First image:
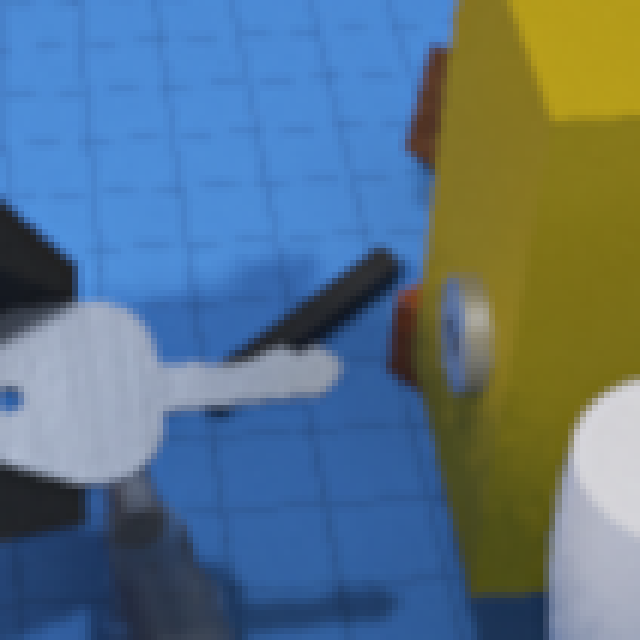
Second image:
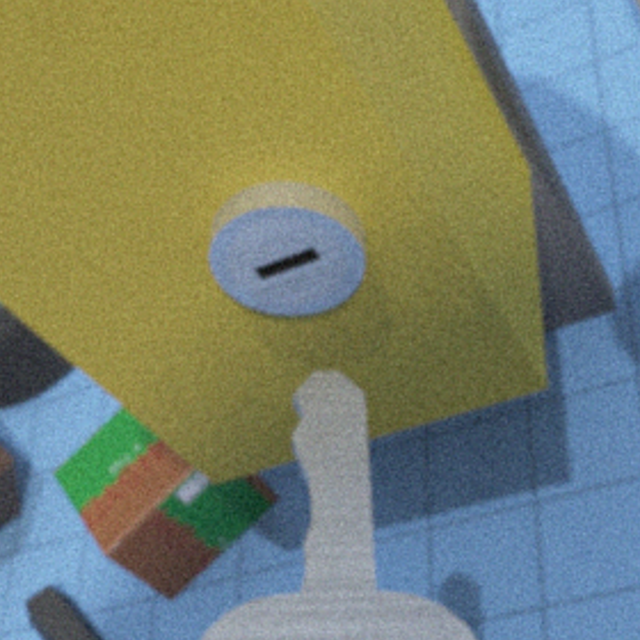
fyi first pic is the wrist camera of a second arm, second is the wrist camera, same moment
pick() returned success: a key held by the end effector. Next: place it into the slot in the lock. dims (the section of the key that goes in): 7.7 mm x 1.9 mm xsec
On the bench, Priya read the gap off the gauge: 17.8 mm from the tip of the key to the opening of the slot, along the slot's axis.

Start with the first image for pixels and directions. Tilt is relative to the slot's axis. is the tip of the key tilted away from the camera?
yes
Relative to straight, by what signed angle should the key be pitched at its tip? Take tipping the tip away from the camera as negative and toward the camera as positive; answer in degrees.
+2°
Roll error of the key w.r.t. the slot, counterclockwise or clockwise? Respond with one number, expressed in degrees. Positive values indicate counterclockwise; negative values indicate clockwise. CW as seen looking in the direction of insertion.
-29
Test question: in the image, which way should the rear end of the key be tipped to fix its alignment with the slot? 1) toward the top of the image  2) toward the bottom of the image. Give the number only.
1
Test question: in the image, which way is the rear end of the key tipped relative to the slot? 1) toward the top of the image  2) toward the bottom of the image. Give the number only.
2
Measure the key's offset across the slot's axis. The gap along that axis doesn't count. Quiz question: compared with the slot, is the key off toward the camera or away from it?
Toward it
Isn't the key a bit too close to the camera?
Yes
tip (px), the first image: (339, 368)
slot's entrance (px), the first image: (453, 335)
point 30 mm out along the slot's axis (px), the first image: (252, 346)
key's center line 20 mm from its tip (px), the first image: (203, 382)
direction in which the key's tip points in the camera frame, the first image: [0.99, -0.10, 0.04]
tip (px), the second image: (326, 376)
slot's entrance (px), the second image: (287, 263)
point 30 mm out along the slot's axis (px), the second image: (276, 486)
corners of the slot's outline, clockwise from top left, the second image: (252, 268), (312, 246), (322, 258), (262, 280)
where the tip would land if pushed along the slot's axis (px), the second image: (329, 249)
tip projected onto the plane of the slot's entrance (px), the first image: (460, 361)
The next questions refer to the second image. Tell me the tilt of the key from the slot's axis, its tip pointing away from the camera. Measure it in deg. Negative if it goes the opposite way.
1
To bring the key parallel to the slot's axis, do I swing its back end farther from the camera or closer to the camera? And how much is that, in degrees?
1 deg farther
